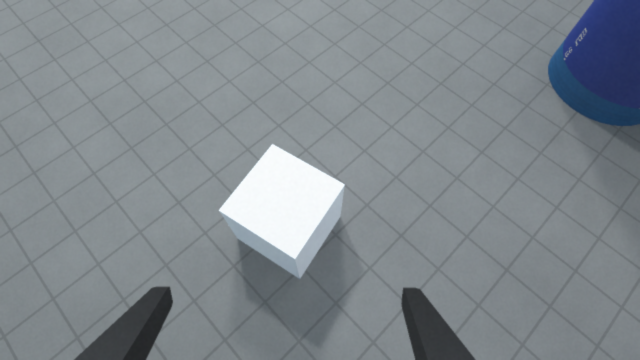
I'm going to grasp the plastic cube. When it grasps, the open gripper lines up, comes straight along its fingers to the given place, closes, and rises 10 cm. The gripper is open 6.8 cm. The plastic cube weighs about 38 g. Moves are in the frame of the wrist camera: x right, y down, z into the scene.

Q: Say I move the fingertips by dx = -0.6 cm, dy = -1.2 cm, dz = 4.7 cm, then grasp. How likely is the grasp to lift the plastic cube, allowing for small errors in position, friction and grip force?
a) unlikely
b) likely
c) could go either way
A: c

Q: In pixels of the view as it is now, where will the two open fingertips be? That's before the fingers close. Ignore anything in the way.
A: (201, 230) and (362, 231)

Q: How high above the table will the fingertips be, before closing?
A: 1.6 cm

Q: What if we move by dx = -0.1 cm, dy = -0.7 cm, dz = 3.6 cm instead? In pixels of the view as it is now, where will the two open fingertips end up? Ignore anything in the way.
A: (205, 246) and (378, 247)

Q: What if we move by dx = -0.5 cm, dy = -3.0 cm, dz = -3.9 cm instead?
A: (61, 198) and (421, 199)

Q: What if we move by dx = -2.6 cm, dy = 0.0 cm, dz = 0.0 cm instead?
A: (82, 294) and (313, 295)

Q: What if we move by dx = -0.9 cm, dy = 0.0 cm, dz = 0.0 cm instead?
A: (142, 294) and (373, 295)

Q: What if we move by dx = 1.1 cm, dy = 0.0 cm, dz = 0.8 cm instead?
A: (217, 286) and (432, 287)
